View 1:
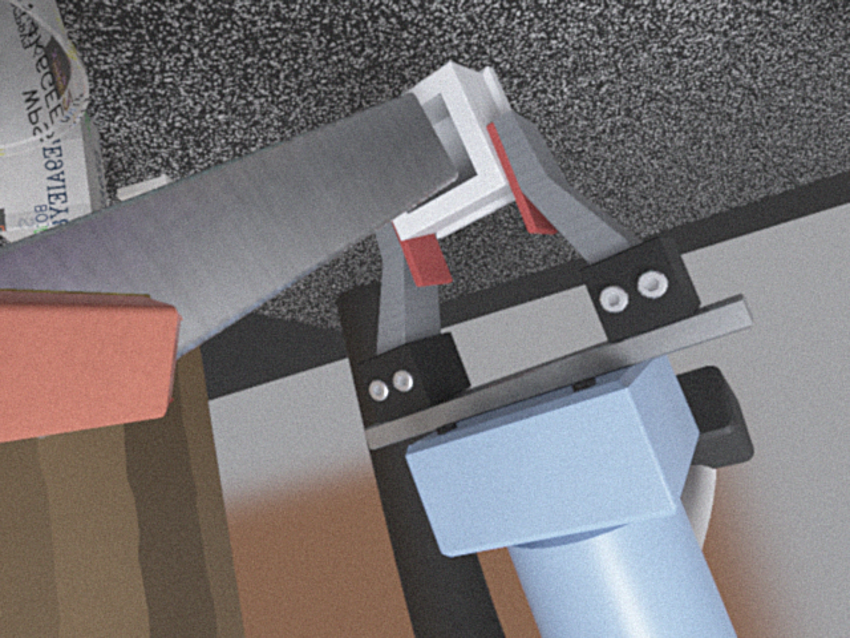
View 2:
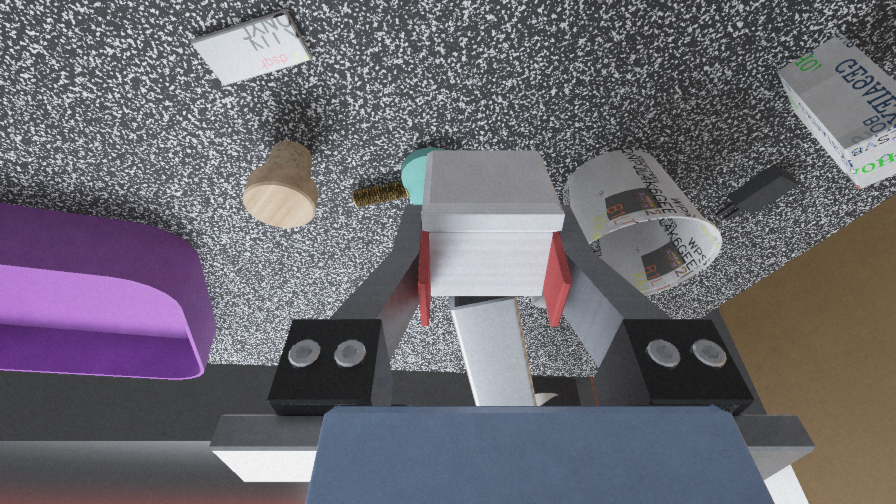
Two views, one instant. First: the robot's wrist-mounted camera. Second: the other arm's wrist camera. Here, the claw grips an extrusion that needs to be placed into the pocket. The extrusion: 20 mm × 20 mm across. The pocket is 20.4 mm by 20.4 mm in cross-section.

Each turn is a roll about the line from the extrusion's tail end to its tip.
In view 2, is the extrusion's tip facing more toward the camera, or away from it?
Toward

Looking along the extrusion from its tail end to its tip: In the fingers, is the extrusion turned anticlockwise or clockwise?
Anticlockwise

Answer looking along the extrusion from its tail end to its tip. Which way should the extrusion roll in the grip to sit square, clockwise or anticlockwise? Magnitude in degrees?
Clockwise, 28°

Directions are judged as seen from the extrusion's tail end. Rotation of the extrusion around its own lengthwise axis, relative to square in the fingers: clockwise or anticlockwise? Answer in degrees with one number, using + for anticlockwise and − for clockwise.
+28
